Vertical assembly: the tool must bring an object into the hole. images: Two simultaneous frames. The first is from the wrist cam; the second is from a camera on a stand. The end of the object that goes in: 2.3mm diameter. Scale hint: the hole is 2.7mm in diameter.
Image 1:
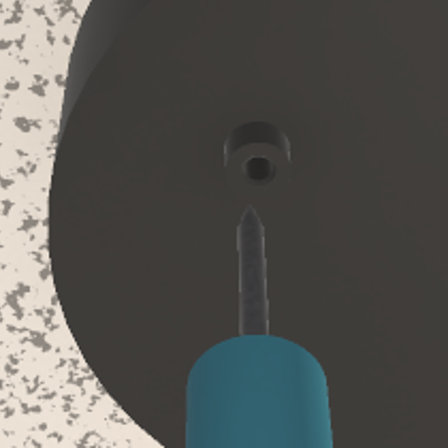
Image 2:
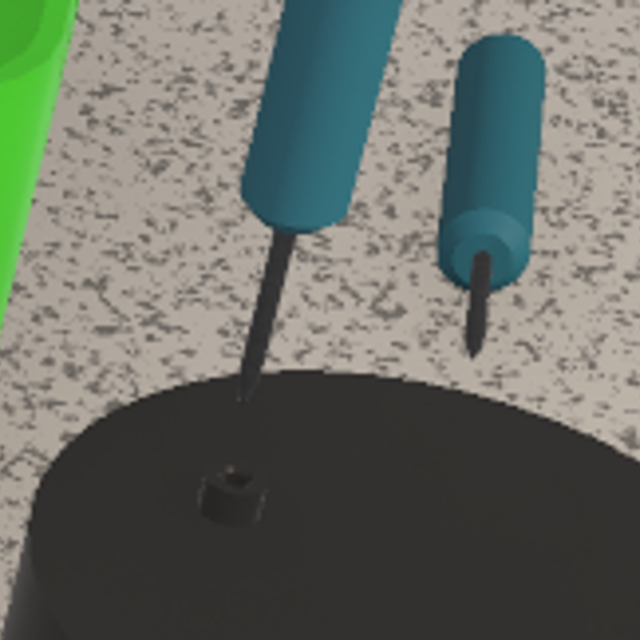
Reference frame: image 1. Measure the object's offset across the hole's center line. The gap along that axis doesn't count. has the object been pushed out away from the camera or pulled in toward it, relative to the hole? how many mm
pulled in toward the camera, 1 mm
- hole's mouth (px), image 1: (258, 170)
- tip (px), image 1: (249, 206)
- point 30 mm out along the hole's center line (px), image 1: (274, 384)
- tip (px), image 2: (242, 405)
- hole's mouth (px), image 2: (236, 477)
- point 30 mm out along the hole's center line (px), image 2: (305, 217)
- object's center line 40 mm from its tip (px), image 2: (331, 50)
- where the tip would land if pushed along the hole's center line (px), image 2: (225, 469)
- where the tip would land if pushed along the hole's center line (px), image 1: (246, 159)
